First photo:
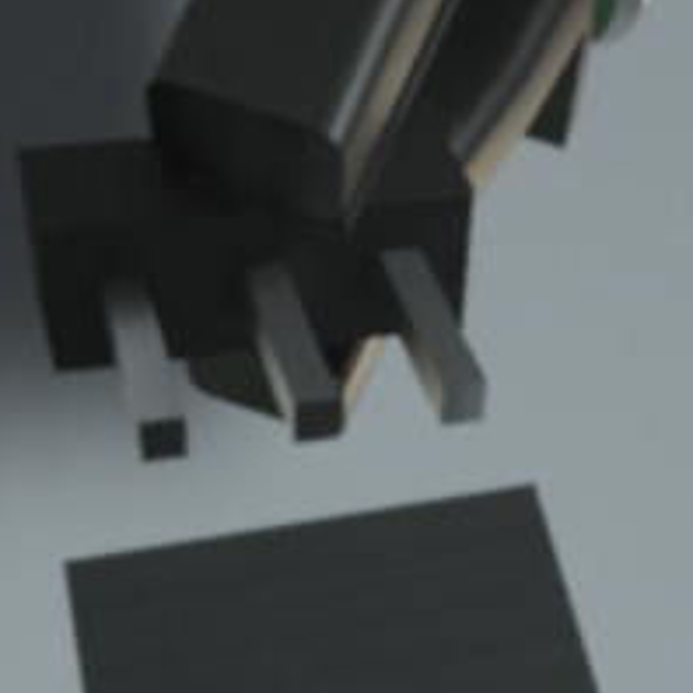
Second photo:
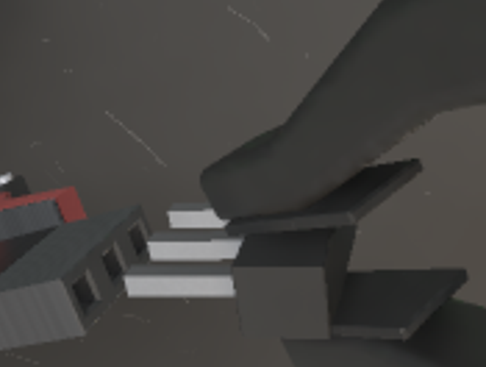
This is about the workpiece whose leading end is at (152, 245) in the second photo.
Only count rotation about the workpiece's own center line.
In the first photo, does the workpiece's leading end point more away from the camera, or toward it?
toward
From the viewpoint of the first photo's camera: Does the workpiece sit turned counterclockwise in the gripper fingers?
no
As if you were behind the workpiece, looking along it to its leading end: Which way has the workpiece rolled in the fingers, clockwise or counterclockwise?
counterclockwise
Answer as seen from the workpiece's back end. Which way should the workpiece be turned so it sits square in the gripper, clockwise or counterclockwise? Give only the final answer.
clockwise
